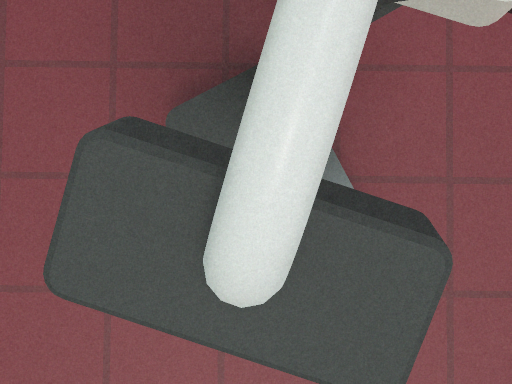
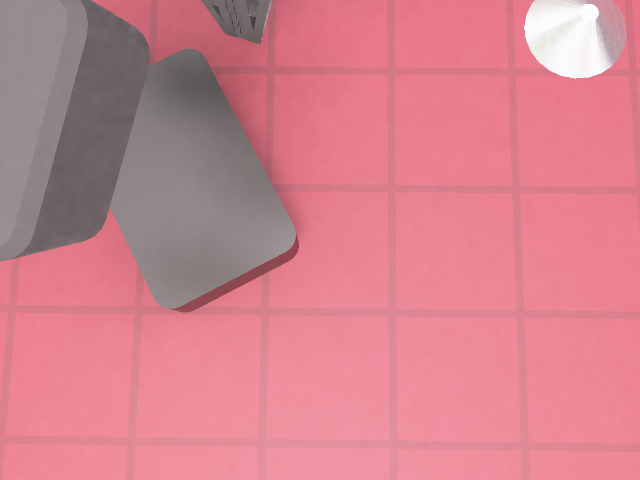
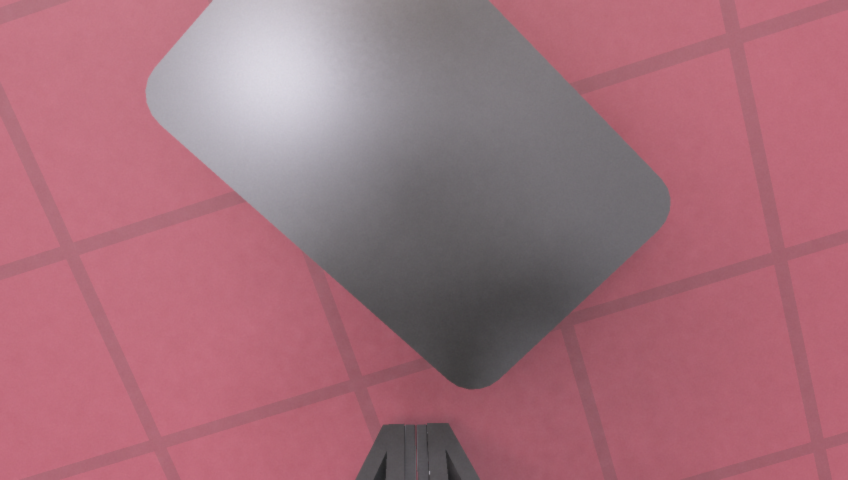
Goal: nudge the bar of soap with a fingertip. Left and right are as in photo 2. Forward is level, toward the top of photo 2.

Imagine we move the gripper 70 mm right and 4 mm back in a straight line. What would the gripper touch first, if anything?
Nothing
